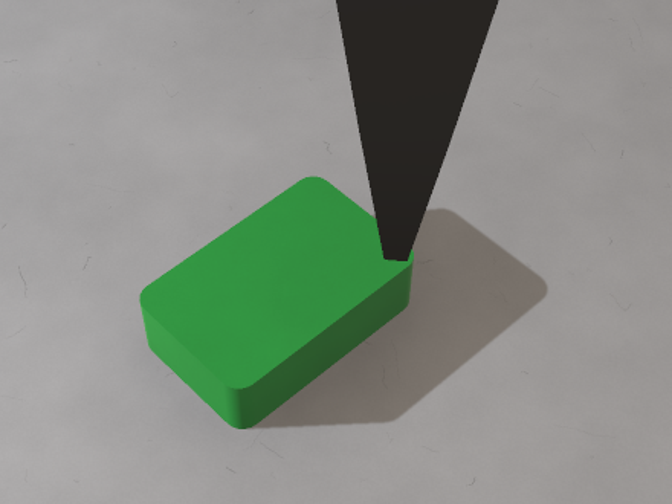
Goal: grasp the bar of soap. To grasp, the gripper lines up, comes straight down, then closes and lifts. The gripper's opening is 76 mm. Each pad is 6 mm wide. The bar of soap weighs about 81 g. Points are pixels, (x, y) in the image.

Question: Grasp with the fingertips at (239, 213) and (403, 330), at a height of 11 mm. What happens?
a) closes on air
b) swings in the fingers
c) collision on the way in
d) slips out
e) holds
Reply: e
